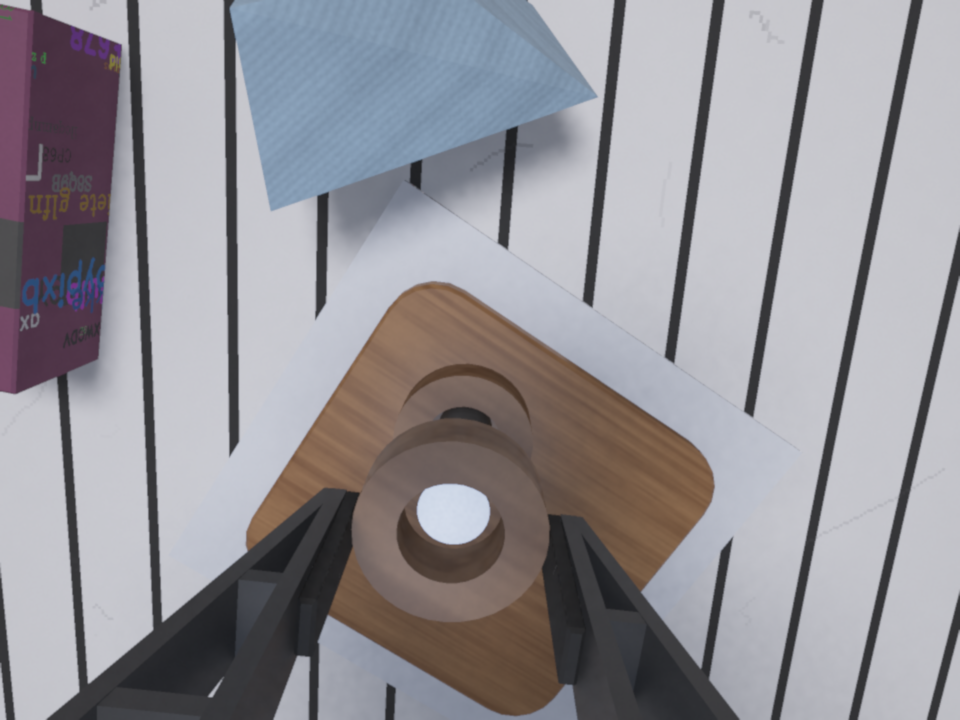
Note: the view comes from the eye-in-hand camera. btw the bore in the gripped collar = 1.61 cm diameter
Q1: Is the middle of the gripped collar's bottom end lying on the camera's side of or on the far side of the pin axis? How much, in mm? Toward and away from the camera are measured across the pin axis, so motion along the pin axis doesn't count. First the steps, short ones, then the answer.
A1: Leading end at (453, 503), pin at (453, 511)
Gap along the axis ≈ 1.5 mm
Pushed straight on, it lands at (454, 499)
Its miss has a component of 11.7 px towards the camera
Scale that way ≈ 5.59 px/mm
Offset = 11.7 / 5.59 = 2.1 mm
Answer: camera's side, 2.1 mm
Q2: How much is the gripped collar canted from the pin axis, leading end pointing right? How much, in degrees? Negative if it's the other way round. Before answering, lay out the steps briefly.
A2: Leading end at (453, 503)
10 mm back along its center line: (450, 532)
If it were straight, that would be at (449, 532)
The difference has a component of 1.2 px right
At about 6.7 px/mm, that's 1.2 / 6.7 = 0.2 mm
Its rear end leans asin(0.2 / 10) = 1° that way, so its leading end points left
Answer: -1
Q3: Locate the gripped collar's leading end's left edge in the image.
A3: (364, 491)
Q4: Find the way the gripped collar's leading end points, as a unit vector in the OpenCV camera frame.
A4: [0.00, -0.24, 0.97]
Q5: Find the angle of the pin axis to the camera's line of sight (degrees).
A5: 26°
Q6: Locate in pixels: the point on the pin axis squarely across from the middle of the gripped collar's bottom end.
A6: (452, 515)
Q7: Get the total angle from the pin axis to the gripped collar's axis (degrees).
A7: 1°
